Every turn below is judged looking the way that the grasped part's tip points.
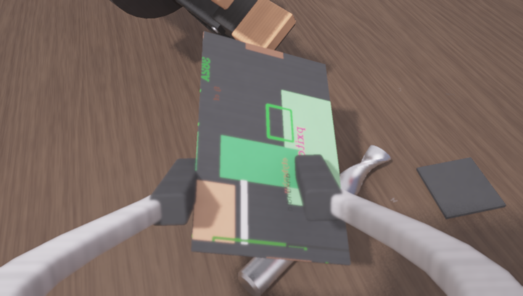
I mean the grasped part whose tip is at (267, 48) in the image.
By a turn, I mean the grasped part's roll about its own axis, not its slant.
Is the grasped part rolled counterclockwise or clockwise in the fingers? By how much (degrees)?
24° clockwise
